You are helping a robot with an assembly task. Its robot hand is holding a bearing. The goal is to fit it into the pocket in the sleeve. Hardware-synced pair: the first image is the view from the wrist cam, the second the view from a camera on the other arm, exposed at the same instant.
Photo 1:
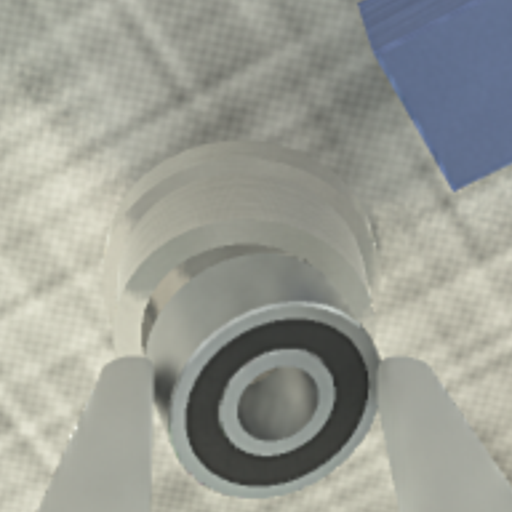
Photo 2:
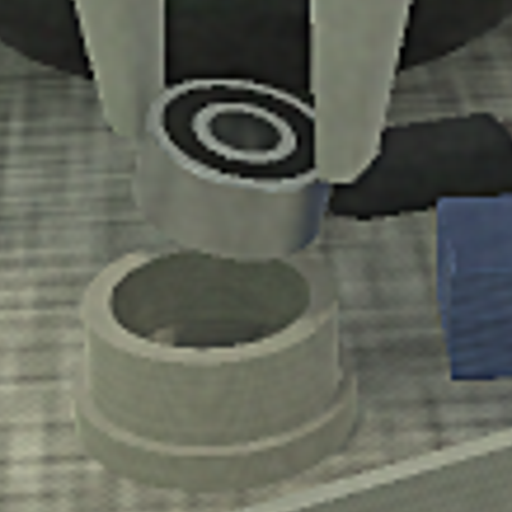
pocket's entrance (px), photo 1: (244, 335)
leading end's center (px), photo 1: (248, 349)
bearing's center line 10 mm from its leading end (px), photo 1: (277, 402)
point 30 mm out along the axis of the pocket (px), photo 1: (256, 509)
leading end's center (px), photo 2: (227, 201)
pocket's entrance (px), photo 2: (210, 296)
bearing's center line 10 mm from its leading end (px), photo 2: (244, 133)
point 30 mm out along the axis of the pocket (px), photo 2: (199, 71)
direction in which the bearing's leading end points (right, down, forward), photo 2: [-0.21, 0.86, 0.47]
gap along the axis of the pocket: 10.6 mm
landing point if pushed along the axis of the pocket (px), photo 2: (230, 277)
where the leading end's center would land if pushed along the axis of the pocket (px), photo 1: (244, 296)
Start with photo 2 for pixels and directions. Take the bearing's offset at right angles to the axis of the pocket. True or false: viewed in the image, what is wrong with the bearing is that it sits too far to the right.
True
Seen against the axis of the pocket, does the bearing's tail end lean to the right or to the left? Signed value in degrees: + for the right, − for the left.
+13
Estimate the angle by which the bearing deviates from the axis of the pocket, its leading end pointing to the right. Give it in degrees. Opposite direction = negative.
-13
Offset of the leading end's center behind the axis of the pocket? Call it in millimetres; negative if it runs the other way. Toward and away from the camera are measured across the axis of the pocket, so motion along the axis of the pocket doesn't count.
+4.5
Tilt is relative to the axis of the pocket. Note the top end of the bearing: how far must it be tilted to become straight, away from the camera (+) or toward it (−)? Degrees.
8°
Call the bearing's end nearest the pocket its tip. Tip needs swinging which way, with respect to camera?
Toward the camera.
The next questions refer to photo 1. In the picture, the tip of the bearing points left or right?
left
